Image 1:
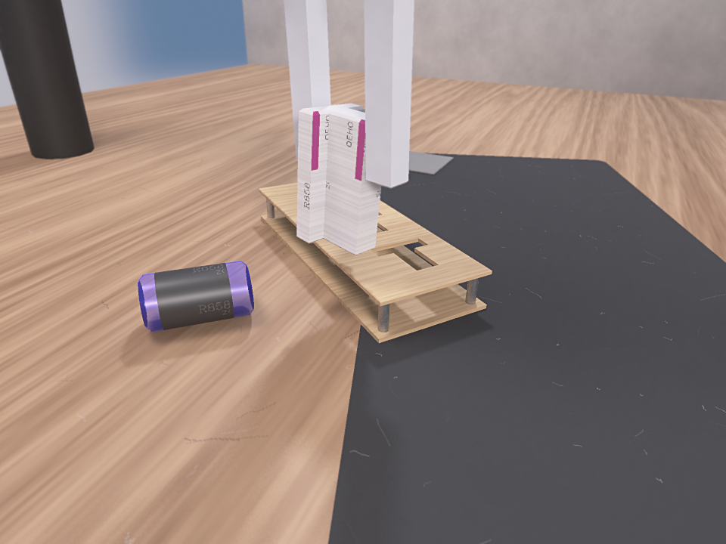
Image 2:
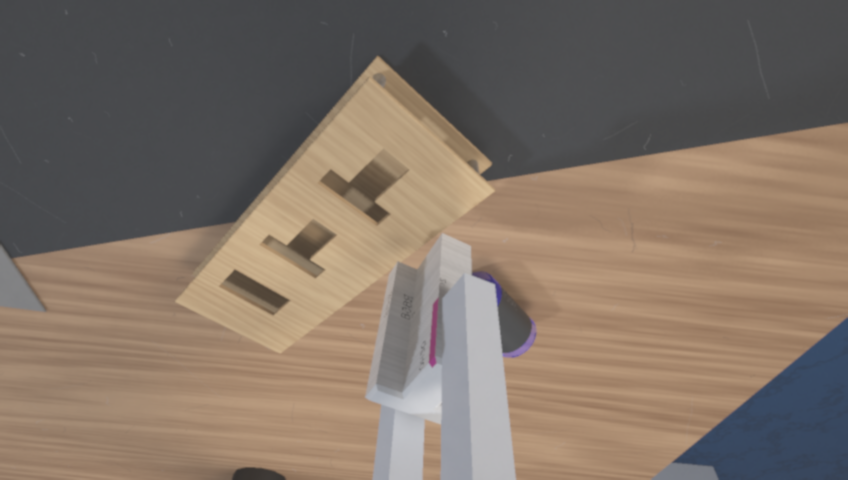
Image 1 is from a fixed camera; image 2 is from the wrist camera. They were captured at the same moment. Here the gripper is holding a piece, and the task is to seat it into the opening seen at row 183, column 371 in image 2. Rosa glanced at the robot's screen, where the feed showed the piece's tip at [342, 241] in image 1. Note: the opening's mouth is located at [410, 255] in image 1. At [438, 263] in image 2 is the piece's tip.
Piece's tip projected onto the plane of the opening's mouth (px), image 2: [439, 238]
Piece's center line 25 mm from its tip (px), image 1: [345, 188]
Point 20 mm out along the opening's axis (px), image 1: [413, 217]
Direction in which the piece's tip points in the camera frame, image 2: [0.07, -0.61, 0.79]
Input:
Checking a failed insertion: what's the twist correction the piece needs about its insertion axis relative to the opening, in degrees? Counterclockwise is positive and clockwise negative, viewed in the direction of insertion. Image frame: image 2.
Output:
-17°
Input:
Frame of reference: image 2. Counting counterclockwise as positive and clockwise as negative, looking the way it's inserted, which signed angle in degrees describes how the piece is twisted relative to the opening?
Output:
17°
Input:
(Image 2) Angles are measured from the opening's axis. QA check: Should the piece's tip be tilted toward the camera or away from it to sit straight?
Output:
The tip should be tilted 3° toward the camera.
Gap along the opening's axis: 14.6 mm
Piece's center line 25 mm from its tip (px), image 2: [435, 311]
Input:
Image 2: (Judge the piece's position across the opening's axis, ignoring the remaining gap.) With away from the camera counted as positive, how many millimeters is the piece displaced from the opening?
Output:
22.6 mm
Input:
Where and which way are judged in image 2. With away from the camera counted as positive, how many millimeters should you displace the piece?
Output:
-22.6 mm
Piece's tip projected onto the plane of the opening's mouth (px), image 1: [342, 270]
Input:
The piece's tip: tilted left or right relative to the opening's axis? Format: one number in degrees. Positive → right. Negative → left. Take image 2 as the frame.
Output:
1
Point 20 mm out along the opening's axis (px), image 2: [363, 216]
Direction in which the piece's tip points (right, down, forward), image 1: [-0.08, 0.87, 0.48]
